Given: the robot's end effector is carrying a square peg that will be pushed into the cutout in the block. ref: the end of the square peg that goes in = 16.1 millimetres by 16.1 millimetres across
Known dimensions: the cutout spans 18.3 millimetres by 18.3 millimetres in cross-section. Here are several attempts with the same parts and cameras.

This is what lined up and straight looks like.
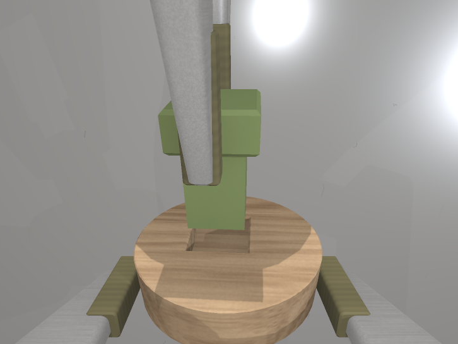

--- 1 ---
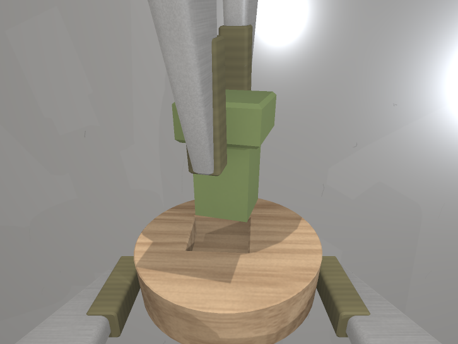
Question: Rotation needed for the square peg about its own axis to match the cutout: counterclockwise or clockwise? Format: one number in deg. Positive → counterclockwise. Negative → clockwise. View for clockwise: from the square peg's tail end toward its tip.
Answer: 12

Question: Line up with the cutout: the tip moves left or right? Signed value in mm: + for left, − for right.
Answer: 3.0

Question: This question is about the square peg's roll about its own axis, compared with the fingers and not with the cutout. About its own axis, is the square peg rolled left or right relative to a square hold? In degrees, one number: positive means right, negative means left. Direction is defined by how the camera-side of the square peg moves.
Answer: -1

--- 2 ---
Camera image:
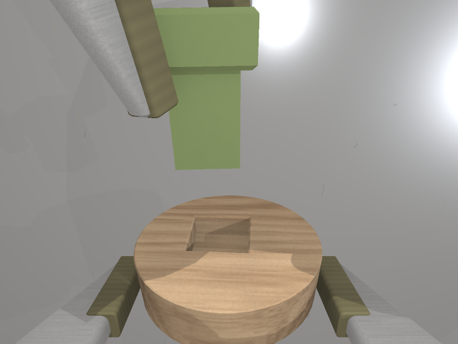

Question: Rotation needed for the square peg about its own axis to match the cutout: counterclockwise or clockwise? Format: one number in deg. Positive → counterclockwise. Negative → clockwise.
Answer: -6

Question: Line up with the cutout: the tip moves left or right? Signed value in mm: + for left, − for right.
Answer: -2.2

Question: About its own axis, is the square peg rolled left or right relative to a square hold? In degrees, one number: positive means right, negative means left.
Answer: 31

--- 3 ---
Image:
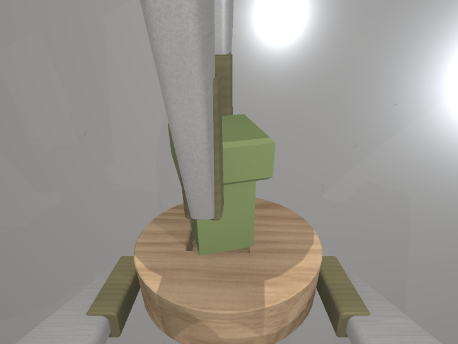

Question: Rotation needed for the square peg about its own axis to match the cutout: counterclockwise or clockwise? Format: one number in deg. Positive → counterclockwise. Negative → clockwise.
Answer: -19

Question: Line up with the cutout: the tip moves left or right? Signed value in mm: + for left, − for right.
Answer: 0.3

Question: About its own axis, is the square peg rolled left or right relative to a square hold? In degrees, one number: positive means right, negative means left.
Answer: 19
